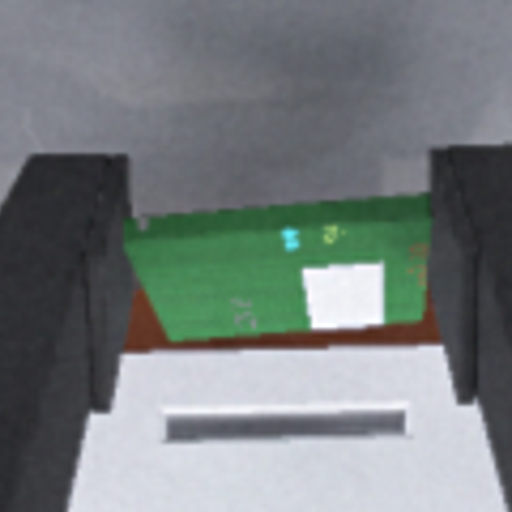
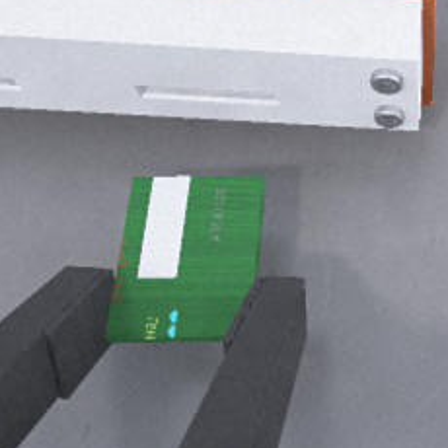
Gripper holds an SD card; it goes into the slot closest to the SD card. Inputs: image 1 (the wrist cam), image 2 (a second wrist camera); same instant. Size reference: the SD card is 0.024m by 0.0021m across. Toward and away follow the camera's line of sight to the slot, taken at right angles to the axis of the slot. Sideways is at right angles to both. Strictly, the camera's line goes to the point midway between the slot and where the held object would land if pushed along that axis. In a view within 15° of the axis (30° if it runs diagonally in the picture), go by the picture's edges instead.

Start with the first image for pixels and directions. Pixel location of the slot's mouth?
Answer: (285, 422)
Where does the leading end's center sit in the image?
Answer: (295, 320)
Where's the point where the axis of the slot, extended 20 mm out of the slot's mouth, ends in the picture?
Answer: (284, 368)
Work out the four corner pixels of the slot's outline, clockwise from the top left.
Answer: (165, 413), (405, 407), (406, 431), (165, 437)
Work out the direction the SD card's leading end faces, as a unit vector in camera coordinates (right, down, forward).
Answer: [0.05, 0.38, 0.92]
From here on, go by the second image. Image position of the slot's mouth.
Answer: (208, 95)
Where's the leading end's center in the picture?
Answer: (200, 178)
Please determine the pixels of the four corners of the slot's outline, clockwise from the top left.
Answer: (138, 87), (273, 95), (276, 103), (143, 95)
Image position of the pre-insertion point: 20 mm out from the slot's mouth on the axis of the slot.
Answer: (191, 191)
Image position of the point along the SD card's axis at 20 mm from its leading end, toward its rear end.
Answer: (187, 276)
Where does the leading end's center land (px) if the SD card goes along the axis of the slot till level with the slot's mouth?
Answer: (211, 115)
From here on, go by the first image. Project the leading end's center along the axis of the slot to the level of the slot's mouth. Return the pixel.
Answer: (295, 361)
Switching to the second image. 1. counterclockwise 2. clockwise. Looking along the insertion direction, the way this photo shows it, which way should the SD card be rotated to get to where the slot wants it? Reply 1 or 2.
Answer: 2
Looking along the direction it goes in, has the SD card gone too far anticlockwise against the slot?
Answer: Yes
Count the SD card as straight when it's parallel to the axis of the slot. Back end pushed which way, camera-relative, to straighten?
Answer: Away from the camera.
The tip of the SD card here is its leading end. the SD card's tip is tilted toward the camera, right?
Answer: no
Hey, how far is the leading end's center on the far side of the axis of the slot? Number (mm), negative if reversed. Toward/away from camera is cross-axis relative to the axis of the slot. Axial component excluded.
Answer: 6.3
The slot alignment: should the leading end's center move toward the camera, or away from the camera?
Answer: toward
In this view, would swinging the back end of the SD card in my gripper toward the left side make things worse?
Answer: No
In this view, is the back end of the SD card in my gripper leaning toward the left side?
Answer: No
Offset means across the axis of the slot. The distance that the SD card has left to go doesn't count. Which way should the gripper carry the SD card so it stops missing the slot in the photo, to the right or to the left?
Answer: It should carry it to the left.
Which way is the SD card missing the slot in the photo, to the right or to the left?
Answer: It's missing it to the right.
